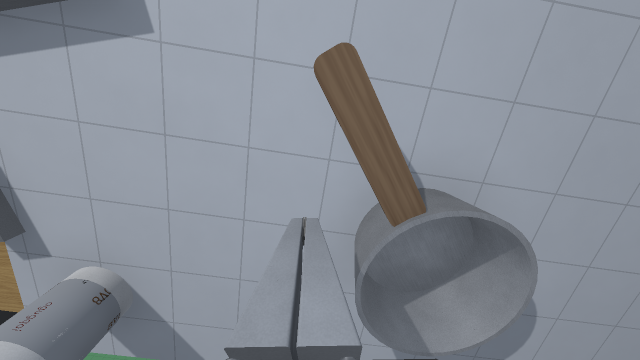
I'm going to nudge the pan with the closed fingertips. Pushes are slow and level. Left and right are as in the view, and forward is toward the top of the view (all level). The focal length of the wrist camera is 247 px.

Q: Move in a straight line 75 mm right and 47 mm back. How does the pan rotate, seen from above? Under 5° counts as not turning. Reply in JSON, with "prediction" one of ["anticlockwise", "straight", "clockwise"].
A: {"prediction": "anticlockwise"}
